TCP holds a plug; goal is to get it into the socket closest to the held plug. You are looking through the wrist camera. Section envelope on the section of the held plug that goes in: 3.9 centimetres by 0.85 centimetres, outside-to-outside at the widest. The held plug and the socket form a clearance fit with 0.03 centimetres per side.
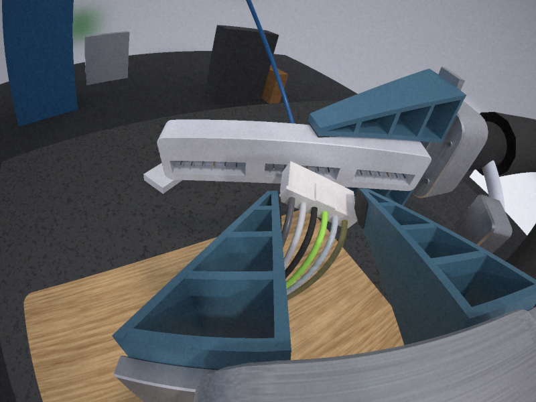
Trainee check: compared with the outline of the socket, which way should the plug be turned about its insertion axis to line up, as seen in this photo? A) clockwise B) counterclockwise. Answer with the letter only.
B
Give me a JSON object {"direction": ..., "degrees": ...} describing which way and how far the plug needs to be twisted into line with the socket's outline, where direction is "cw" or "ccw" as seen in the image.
{"direction": "ccw", "degrees": 21}
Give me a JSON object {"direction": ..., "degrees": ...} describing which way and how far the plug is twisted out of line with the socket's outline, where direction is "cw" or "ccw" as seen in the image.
{"direction": "cw", "degrees": 21}
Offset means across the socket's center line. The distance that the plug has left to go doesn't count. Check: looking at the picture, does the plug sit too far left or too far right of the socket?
Too far right
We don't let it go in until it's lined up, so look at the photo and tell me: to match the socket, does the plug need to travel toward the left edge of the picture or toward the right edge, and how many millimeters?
Toward the left edge, 7.8 mm
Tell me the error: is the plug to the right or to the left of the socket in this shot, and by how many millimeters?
To the right, 7.8 millimeters
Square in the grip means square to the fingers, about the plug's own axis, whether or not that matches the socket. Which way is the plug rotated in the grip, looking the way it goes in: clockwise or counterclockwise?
clockwise
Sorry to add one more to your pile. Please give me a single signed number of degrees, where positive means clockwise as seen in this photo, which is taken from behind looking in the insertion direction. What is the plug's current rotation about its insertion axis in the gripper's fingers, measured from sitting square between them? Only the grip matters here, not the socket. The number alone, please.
27
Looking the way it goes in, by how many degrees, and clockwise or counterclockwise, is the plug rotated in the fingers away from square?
It's rotated 27° clockwise away from square.
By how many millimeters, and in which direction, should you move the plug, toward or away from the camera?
3.0 mm toward the camera
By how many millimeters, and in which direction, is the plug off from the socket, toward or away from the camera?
3.0 mm away from the camera
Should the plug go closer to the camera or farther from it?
Closer
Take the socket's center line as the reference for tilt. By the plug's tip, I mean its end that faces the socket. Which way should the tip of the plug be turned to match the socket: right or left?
Left
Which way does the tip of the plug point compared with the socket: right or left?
Right
